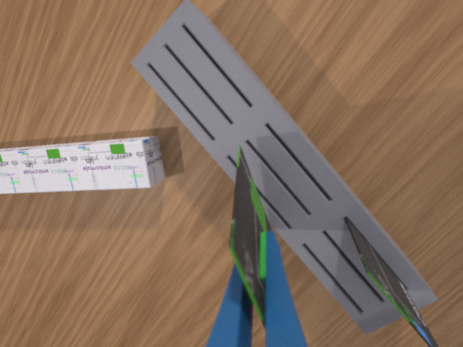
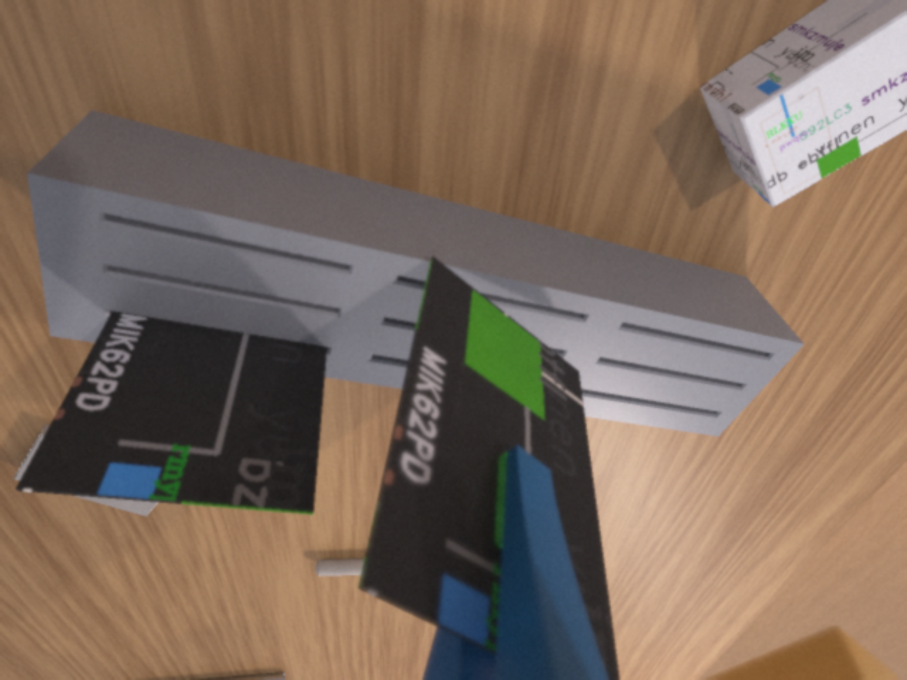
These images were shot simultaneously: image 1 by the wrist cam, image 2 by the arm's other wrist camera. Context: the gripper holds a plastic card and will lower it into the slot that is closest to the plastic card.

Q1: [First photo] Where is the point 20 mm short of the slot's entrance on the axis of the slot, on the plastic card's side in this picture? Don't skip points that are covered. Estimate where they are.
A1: (255, 206)
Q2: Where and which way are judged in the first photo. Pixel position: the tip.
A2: (256, 189)
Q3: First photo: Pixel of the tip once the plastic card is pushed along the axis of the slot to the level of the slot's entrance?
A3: (257, 187)
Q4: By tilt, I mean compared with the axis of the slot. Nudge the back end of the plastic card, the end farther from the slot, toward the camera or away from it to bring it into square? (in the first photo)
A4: Toward the camera
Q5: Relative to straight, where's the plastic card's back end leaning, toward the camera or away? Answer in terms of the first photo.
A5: It's leaning away from the camera.
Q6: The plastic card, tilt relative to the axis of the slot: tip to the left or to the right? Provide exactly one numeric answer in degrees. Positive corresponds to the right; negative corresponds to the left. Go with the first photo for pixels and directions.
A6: -10.3
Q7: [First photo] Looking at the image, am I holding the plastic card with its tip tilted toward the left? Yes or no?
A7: Yes
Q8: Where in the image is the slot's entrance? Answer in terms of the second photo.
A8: (495, 299)
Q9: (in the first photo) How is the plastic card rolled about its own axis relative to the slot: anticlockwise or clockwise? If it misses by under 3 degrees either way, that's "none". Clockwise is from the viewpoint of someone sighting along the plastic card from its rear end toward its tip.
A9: Clockwise
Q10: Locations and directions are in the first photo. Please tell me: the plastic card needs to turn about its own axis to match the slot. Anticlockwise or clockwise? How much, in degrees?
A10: Anticlockwise, 22.4 degrees
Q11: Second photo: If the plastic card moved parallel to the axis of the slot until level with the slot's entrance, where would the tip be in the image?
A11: (506, 306)
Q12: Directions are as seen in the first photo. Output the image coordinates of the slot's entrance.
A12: (259, 193)
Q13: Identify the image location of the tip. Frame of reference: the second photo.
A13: (509, 317)
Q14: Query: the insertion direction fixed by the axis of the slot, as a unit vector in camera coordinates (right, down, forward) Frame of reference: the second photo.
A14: [-0.11, -0.65, 0.75]
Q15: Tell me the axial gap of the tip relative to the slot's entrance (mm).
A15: 5 mm
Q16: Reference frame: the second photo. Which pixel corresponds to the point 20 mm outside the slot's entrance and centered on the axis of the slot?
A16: (509, 349)
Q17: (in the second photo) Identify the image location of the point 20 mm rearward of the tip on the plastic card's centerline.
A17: (509, 367)
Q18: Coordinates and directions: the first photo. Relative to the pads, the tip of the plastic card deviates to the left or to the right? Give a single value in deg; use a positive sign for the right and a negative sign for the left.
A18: -5.4
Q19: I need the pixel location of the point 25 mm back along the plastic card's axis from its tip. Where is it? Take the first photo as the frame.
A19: (257, 212)
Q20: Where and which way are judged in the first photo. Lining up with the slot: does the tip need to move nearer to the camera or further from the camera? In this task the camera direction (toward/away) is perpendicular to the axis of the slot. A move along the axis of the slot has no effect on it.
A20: Further
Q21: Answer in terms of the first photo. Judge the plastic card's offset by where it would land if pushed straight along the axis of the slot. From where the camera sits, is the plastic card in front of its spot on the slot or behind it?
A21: in front
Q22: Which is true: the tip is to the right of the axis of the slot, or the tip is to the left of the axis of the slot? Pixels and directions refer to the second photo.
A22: Right
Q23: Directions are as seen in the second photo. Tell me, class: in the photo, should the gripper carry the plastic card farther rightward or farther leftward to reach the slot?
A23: It should carry it farther leftward.
